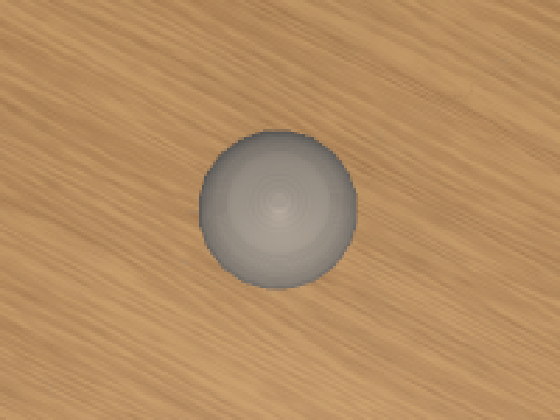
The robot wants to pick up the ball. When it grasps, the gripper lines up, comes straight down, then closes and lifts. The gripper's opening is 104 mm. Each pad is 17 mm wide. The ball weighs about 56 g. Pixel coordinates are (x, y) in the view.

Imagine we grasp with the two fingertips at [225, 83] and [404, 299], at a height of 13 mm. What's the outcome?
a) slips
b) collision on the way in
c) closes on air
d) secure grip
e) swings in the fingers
d
